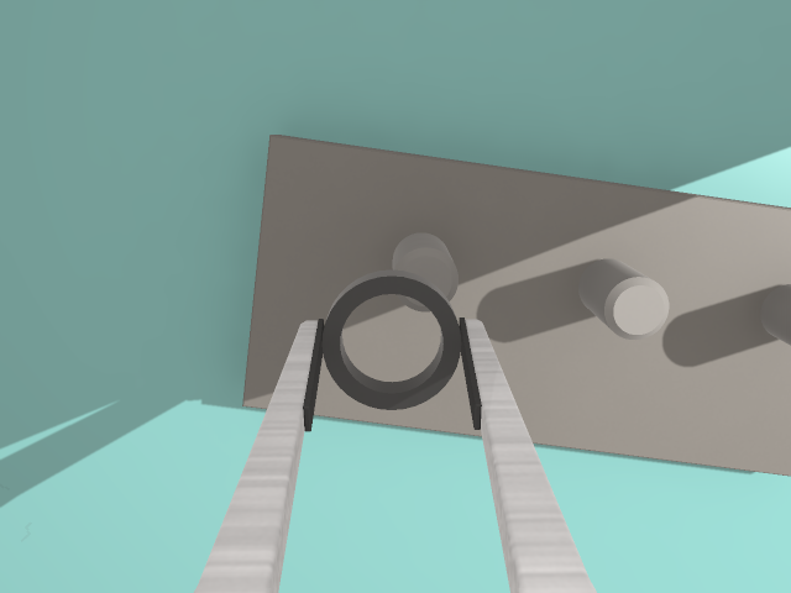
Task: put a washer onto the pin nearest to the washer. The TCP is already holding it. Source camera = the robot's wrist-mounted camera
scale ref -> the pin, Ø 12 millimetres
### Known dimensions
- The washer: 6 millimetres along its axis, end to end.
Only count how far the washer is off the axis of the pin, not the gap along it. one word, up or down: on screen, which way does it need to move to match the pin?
up

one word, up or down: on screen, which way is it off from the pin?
down

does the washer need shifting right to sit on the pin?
yes

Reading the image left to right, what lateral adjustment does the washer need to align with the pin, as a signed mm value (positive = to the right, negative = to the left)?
+6.3 mm

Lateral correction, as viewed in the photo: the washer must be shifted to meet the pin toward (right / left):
Right
